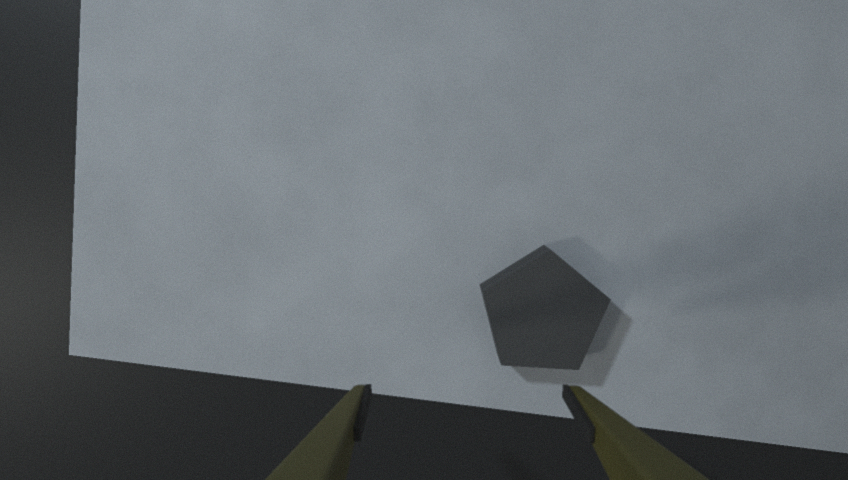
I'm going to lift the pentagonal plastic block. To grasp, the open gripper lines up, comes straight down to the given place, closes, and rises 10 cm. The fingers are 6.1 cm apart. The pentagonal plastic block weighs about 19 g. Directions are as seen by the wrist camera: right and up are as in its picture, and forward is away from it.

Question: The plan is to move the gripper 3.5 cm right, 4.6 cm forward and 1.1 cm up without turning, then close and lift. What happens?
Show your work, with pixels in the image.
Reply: Open fingertips: (468, 331) and (617, 331)
Their height above the table: 0.5 cm
Way in: clear.
The fingers overlap it by 0.8 cm from their tips.
Width at the pads: 3.9 cm
Once gripped, the pads press on it about 20° from head-on.
Weight: about 19 g
Center of mass: (541, 311), 0.9 cm horizontally from the middle of where it's gripped
The pads can hold that.
Answer: It's held firmly, and lifts cleanly.

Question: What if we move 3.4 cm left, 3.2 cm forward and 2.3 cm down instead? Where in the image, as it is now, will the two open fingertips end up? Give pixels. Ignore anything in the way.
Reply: (291, 427) and (451, 428)

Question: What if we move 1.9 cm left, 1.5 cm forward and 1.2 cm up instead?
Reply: (322, 343) and (497, 344)

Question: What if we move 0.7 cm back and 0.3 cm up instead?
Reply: (369, 386) and (568, 387)

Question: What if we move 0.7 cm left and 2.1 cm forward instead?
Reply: (357, 373) and (525, 373)

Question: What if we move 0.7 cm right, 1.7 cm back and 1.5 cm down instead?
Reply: (391, 458) and (602, 459)
